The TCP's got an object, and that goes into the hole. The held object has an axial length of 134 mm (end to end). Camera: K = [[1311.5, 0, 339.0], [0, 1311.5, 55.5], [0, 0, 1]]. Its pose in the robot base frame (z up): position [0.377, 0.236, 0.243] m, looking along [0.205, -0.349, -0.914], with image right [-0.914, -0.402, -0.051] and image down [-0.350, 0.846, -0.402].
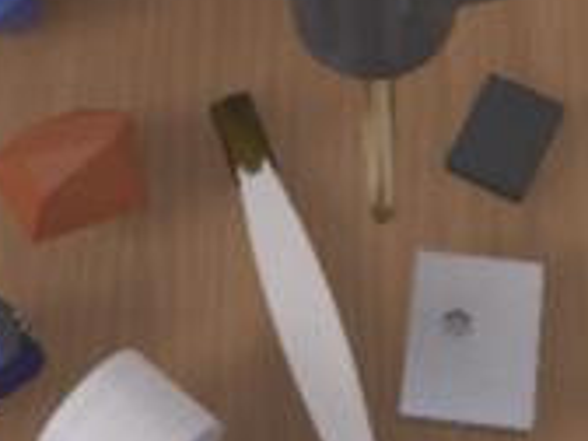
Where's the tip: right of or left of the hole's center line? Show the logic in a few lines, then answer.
Tip at (382, 212), hole at (457, 324)
Gap along the axis ≈ 13.3 mm
Pushed straight in, it lands at (384, 233)
Its miss has a component of 70.4 px left
Scale that way ≈ 5.58 px/mm
Offset = 70.4 / 5.58 = 12.6 mm
Answer: left
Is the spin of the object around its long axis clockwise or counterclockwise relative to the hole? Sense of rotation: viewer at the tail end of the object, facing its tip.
counterclockwise
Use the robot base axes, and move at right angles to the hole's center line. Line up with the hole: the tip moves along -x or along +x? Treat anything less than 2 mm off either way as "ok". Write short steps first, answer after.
Move right ≈ 12.6 mm, along [-0.92, -0.40, 0.00]
Move down in the image ≈ 16.7 mm, along [-0.40, 0.92, 0.00]
x: 12.6 × -0.92 + 16.7 × -0.4 = -18.3 mm
Answer: -x
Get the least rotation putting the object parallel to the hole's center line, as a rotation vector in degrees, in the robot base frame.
[-1, 0, 0]
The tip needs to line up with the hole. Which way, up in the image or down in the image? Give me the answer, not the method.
down
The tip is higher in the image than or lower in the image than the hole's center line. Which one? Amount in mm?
higher, 16.7 mm
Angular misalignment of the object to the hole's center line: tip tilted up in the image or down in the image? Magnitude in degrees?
down, 1°
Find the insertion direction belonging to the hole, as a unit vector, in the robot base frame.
[0.00, 0.00, -1.00]
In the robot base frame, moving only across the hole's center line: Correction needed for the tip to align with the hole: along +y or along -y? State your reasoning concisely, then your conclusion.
Move right ≈ 12.6 mm, along [-0.92, -0.40, 0.00]
Move down in the image ≈ 16.7 mm, along [-0.40, 0.92, 0.00]
y: 12.6 × -0.4 + 16.7 × 0.92 = 10.3 mm
Answer: +y
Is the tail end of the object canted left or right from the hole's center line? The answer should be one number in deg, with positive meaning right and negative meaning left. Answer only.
0
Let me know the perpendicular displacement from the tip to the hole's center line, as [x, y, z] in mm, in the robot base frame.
[-18.3, 10.2, 0.0]
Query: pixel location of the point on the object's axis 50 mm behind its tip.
(378, 103)
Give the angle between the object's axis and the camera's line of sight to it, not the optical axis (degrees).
17°
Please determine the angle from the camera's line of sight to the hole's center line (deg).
12°
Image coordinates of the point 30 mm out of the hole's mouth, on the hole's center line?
(462, 282)
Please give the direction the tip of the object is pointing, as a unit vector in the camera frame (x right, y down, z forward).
[0.04, 0.41, 0.91]
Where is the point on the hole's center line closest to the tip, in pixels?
(459, 307)
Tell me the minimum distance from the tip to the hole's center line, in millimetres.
20.9 mm
